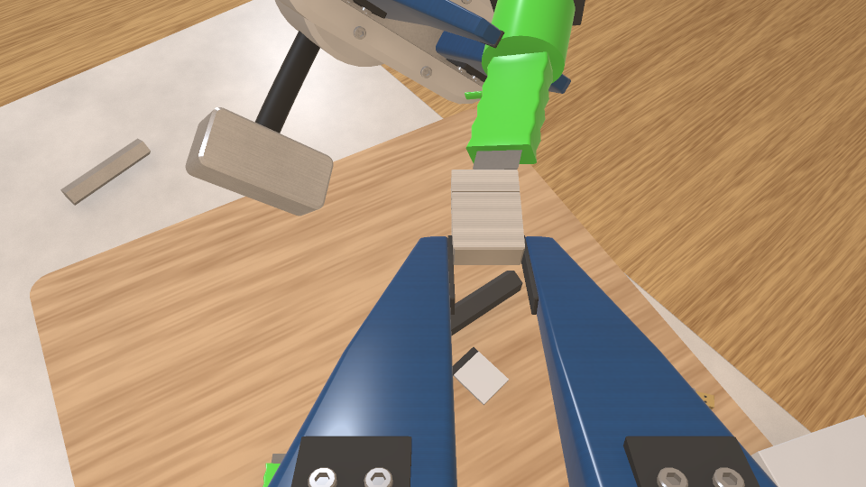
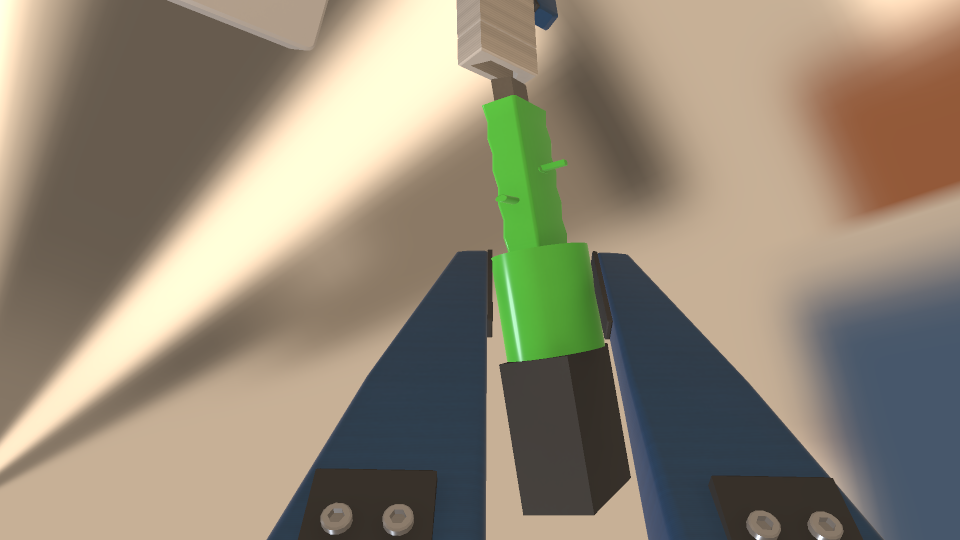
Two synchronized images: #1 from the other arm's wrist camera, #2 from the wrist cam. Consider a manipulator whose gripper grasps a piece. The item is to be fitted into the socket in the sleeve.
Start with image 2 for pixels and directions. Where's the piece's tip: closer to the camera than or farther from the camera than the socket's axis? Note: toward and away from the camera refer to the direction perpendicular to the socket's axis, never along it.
farther
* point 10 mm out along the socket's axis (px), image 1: (481, 149)
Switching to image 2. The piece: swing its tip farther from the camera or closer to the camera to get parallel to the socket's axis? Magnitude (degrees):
12.7 degrees farther
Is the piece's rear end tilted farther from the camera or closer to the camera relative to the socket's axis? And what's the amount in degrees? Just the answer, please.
12.7 degrees farther
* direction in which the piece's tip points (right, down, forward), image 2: [-0.16, -0.98, 0.08]
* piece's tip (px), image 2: (510, 83)
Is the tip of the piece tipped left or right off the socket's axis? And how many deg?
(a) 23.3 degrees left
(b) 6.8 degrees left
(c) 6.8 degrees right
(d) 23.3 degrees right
b
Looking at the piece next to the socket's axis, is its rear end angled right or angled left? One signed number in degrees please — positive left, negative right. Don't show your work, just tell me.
-6.8
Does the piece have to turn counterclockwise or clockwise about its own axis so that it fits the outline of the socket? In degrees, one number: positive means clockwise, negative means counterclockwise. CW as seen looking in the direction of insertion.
-20.3
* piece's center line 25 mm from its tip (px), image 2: (528, 189)
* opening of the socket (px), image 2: (498, 71)
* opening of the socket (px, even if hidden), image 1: (483, 178)
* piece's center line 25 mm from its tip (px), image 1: (513, 101)
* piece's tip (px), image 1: (496, 173)
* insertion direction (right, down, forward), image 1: [0.00, 0.85, -0.52]
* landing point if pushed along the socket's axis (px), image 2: (510, 76)
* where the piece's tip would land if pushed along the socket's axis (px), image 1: (497, 178)
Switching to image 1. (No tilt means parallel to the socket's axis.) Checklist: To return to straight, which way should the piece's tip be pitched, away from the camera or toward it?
The tip should be pitched 2.9° toward the camera.
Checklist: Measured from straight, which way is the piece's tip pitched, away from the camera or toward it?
The tip is pitched 2.9° away from the camera.
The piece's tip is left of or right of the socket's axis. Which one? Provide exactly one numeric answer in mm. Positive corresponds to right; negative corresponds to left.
+3.5
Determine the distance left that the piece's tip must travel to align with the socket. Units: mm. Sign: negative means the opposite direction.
+3.5
